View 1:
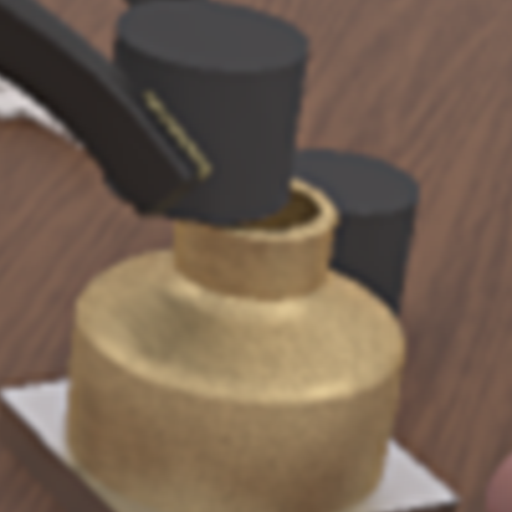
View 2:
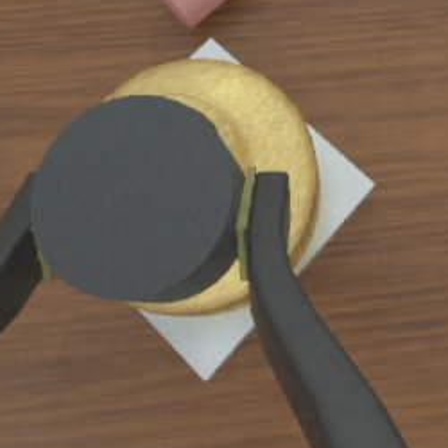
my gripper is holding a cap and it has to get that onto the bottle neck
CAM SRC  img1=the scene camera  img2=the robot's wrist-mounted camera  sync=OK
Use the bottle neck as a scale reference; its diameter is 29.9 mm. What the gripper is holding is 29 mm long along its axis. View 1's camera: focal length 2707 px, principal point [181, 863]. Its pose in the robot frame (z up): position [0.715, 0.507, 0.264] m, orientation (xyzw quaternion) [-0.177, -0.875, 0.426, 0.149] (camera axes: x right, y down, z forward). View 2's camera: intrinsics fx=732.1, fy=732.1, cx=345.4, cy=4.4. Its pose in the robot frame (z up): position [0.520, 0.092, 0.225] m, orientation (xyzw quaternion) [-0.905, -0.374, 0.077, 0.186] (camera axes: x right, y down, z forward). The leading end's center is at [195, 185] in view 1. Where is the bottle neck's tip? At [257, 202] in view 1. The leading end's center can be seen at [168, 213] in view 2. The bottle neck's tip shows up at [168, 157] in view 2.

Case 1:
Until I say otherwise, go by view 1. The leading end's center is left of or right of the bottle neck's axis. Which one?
left

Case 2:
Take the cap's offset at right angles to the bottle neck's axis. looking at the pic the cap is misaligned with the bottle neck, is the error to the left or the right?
to the left

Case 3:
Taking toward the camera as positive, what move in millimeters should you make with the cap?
1.9 mm

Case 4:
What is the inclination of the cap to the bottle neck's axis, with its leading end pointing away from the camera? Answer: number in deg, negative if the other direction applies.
0
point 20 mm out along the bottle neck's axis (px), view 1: [271, 100]
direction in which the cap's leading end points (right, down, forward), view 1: [-0.11, 0.80, 0.60]
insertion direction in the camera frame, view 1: [-0.11, 0.80, 0.59]
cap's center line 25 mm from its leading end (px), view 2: [138, 195]
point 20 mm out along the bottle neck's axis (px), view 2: [145, 137]
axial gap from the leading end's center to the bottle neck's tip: 1.0 mm
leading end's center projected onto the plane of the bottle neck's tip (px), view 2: [169, 214]
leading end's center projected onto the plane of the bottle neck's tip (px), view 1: [194, 190]

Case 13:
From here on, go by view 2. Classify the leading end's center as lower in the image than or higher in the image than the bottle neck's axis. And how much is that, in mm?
lower, 12.1 mm

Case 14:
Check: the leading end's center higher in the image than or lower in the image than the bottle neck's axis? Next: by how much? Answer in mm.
lower, 12.1 mm
